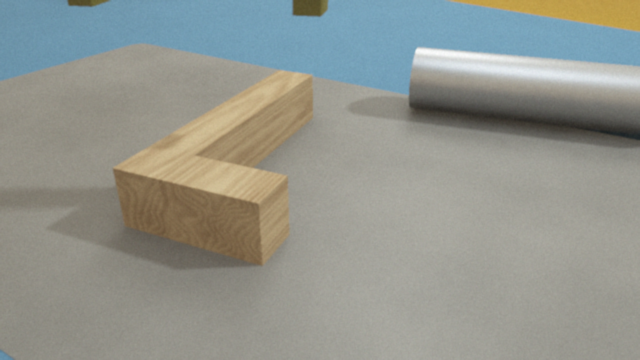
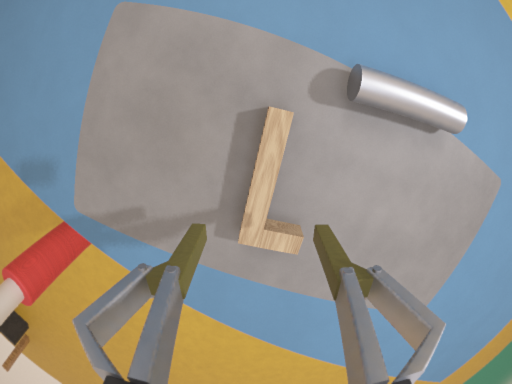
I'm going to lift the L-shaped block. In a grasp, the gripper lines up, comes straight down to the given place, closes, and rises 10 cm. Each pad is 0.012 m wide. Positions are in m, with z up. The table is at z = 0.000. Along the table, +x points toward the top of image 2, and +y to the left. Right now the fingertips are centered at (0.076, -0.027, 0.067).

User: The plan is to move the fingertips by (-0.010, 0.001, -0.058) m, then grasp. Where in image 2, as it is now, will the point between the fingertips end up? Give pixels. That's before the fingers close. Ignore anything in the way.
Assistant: (259, 210)

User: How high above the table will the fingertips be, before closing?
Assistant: 0.009 m

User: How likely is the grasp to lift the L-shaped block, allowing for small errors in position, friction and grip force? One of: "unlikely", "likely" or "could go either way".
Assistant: could go either way

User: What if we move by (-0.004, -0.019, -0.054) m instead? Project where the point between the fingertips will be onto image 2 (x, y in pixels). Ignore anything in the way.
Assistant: (283, 205)

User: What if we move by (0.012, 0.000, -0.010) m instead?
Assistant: (260, 209)

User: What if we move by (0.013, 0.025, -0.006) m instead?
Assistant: (221, 210)

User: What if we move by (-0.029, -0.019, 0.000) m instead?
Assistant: (287, 268)
